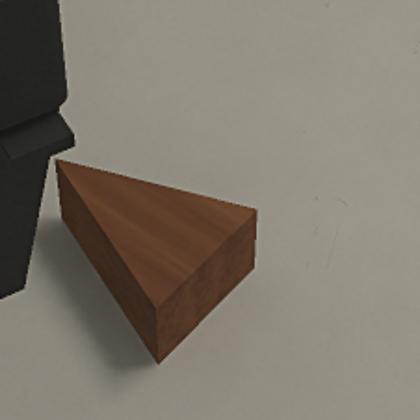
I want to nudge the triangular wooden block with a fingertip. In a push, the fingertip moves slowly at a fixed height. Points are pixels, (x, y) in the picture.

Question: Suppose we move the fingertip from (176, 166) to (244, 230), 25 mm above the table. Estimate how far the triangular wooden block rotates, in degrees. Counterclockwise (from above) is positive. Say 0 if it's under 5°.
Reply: -15
